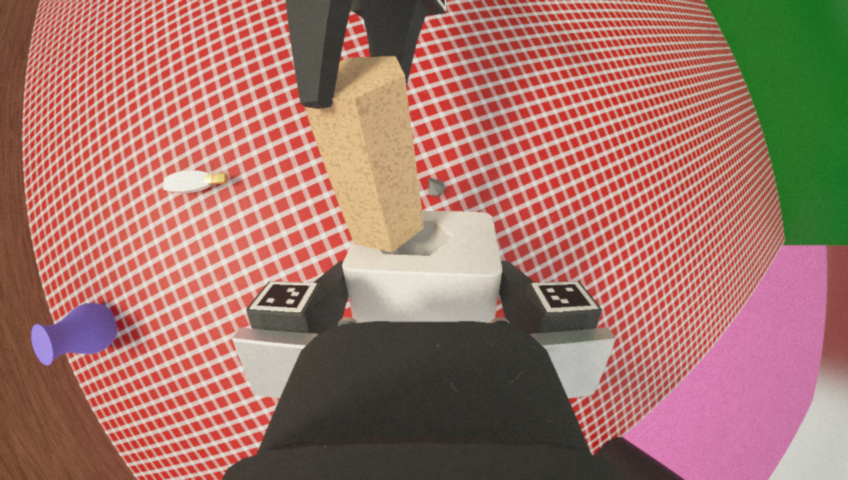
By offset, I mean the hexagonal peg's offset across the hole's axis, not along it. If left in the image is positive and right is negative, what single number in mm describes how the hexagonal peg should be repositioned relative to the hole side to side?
-9.7 mm
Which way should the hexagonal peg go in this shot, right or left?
It should go right.
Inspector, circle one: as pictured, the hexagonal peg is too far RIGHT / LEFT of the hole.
Left
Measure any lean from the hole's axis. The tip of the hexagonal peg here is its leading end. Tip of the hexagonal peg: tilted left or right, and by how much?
Right by 5.7°
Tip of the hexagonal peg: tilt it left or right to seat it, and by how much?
Left by 5.7°
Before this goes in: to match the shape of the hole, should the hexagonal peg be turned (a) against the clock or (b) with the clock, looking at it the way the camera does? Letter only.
a
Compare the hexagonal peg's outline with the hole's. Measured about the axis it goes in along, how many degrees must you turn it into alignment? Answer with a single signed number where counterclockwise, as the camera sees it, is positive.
+13.2 degrees
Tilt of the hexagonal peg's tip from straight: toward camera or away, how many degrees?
Away, 20.3°
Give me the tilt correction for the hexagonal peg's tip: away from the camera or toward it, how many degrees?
Toward the camera, 20.3°
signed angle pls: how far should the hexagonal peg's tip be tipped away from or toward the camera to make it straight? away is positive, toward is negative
-20.3°
